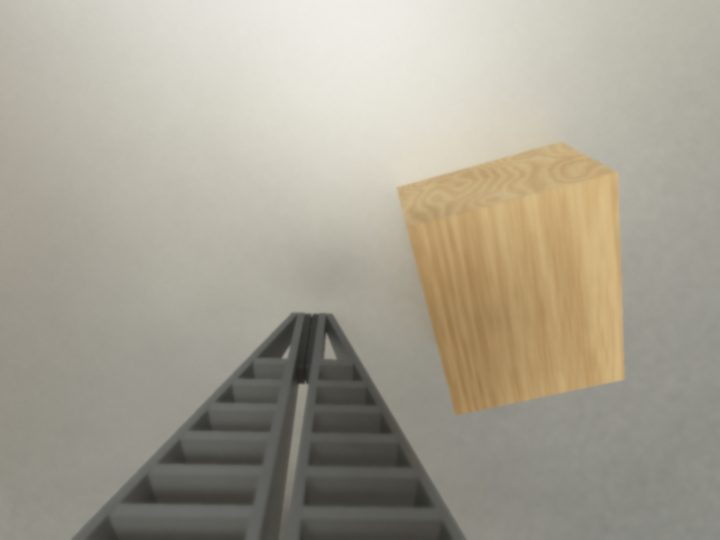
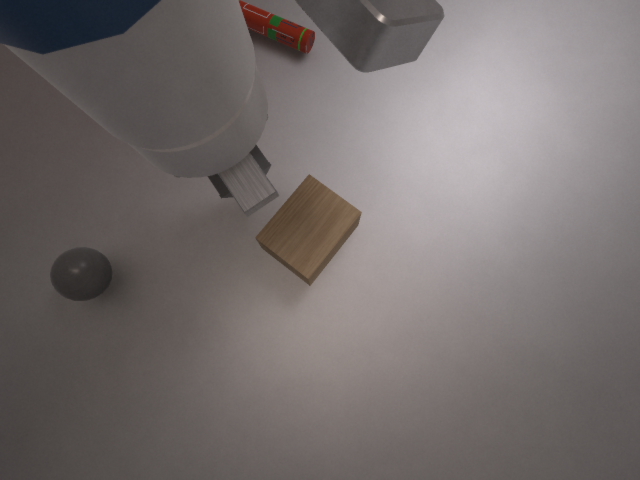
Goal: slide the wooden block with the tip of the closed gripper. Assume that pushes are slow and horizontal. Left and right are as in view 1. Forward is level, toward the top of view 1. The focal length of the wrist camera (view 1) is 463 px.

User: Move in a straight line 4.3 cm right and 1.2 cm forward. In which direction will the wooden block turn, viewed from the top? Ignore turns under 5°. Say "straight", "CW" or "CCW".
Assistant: straight

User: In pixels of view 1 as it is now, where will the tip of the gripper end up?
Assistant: (480, 280)
